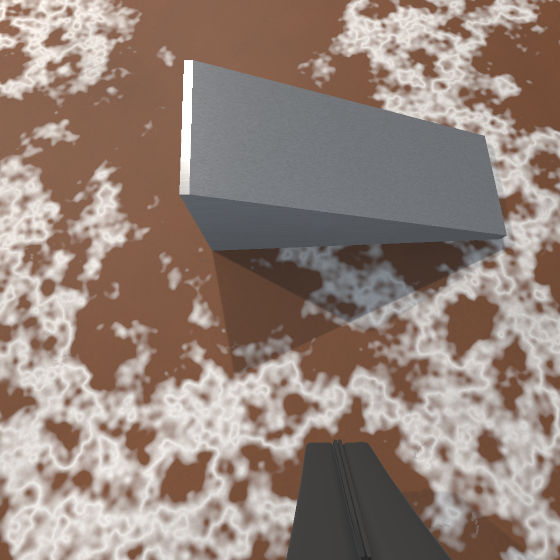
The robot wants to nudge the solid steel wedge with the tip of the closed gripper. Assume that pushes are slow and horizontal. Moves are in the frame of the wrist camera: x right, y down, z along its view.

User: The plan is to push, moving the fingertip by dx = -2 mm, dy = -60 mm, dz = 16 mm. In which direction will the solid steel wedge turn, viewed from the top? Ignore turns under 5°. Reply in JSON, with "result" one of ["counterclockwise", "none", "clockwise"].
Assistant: {"result": "none"}

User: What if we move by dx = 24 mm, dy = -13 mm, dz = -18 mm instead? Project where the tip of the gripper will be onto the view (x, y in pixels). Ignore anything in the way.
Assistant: (501, 446)

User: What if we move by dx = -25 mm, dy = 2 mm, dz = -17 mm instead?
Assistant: (203, 529)

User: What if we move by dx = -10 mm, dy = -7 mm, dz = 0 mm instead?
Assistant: (289, 432)

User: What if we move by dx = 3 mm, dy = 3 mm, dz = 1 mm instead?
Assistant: (347, 477)
